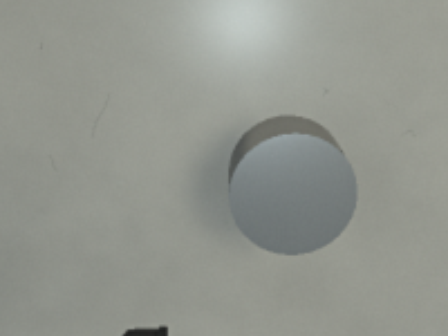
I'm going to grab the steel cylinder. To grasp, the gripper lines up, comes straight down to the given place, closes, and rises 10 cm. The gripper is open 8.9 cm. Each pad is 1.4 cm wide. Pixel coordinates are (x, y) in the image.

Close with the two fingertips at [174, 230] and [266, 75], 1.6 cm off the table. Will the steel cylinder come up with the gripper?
No
